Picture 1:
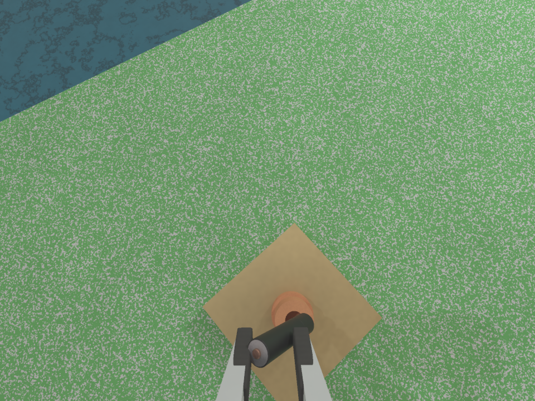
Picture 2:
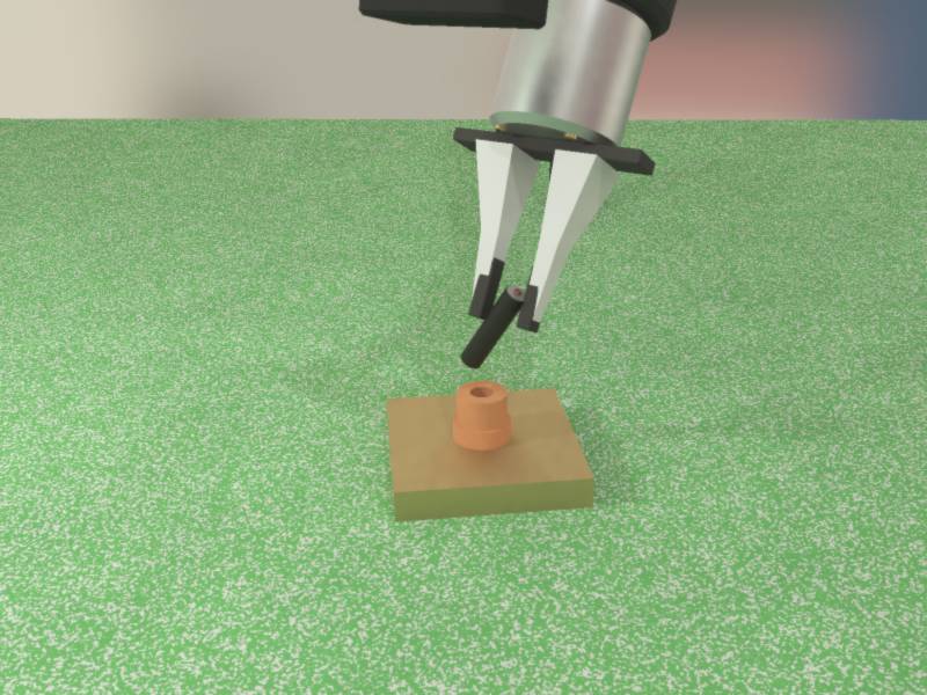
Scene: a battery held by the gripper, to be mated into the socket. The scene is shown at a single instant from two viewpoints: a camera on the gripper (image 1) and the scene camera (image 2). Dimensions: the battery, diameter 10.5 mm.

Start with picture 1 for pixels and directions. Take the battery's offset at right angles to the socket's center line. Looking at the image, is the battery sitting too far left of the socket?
No
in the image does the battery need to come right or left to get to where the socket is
left
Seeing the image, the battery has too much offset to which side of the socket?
The right
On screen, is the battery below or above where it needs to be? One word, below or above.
above
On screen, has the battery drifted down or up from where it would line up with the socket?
Up
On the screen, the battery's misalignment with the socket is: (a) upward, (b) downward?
(a) upward
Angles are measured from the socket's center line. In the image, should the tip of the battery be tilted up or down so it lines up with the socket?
down
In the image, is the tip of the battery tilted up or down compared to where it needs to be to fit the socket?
up
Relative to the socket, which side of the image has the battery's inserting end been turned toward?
Right
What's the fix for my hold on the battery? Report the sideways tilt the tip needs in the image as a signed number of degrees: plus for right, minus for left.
-32°
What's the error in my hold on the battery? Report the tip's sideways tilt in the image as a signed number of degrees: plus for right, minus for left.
32°
